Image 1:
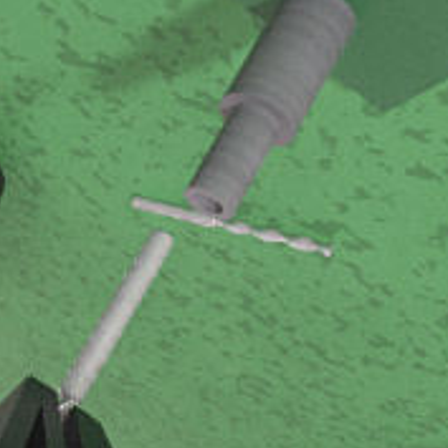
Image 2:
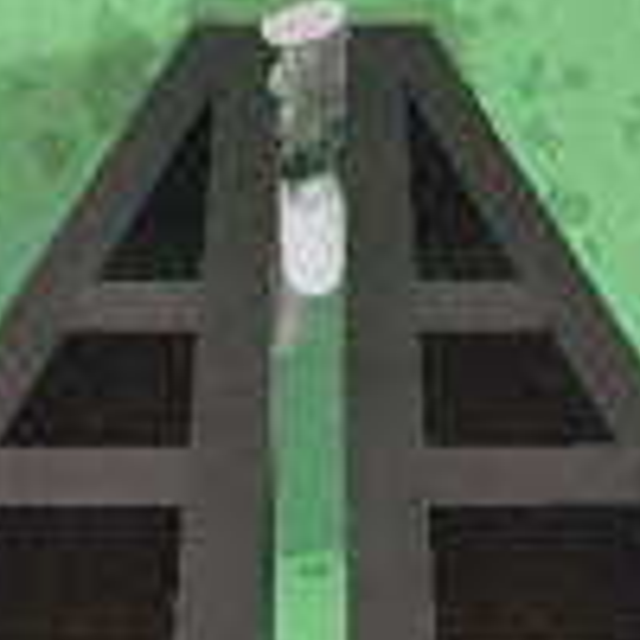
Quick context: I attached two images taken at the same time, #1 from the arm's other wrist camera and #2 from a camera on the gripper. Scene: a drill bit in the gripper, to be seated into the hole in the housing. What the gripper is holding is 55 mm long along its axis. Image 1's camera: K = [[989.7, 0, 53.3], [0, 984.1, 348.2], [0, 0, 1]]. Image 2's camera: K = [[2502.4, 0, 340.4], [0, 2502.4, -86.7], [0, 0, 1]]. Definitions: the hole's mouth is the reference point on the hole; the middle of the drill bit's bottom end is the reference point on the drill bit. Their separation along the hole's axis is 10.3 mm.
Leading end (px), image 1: (163, 235)
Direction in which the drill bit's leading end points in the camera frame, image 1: [0.50, -0.84, 0.23]
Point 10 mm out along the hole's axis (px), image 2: (215, 174)
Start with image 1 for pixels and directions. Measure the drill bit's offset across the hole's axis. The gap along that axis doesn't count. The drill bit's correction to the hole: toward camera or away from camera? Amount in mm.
Away from camera, 7.5 mm.
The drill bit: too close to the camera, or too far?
Too close
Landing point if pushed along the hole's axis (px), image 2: (314, 294)
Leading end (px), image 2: (313, 266)
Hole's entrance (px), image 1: (208, 204)
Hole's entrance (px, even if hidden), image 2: (222, 207)
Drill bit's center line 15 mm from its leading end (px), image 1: (107, 332)
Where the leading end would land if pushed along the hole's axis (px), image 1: (200, 171)
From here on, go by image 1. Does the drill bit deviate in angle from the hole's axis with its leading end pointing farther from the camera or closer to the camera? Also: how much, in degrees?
0°
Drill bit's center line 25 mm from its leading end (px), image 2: (310, 180)
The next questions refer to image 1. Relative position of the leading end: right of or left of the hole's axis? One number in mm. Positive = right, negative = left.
-3.1
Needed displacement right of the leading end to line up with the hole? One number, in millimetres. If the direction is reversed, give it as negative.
+3.1
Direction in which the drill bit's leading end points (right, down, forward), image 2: [0.00, 0.31, 0.95]
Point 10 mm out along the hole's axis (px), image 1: (174, 263)
